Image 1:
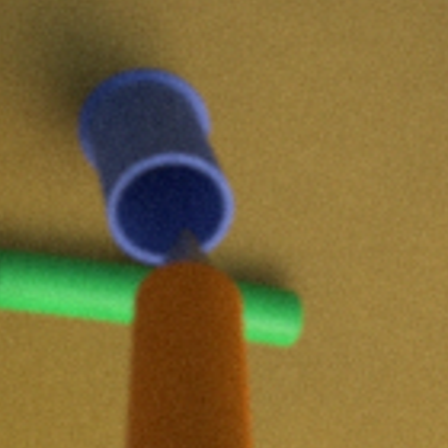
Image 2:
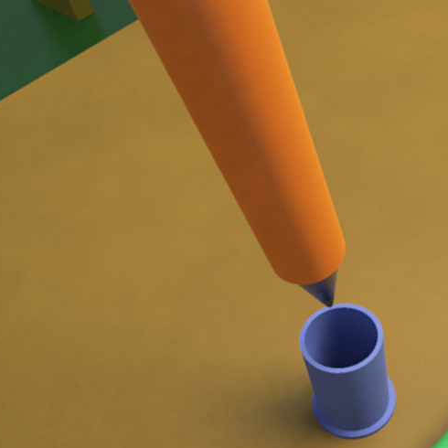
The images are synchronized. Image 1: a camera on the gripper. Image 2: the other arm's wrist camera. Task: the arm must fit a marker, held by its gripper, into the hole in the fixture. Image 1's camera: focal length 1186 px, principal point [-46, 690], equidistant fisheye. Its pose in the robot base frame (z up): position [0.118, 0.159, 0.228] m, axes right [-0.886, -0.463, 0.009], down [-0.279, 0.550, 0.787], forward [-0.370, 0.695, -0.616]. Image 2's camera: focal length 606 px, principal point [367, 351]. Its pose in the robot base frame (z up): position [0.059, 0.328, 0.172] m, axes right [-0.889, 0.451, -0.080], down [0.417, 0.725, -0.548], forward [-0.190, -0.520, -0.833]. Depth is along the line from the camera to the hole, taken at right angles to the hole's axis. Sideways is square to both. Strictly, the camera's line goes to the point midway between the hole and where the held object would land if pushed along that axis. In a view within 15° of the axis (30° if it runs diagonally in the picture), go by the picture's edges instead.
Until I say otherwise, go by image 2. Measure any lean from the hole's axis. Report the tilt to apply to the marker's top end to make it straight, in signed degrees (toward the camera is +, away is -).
-6°
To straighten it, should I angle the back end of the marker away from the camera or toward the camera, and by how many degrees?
Away from the camera, 6 degrees
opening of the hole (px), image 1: [170, 210]
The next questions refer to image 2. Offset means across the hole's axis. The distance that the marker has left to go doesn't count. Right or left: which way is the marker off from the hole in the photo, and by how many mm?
Left, 1.2 mm
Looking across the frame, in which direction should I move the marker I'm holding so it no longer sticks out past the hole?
To the right.
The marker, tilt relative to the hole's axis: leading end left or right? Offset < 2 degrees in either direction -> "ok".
right
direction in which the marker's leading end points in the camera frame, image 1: [0.14, -0.79, 0.60]
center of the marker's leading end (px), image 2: [329, 304]
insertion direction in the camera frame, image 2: [0.08, 0.55, 0.83]
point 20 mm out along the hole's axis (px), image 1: [188, 266]
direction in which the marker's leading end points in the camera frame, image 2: [0.16, 0.43, 0.89]
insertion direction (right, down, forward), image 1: [-0.01, -0.79, 0.62]
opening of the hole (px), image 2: [341, 336]
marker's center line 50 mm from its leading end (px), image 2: [274, 174]
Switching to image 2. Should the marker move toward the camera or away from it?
toward
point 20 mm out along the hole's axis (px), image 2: [331, 291]
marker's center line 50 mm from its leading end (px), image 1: [188, 406]
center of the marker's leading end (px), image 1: [186, 232]
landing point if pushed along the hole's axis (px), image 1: [175, 199]
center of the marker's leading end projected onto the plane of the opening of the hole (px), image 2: [335, 331]
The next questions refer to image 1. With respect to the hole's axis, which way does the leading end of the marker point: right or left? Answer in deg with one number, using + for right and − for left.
8
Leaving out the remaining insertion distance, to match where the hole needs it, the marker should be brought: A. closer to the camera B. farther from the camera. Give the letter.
B
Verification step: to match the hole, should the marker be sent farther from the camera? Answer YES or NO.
YES
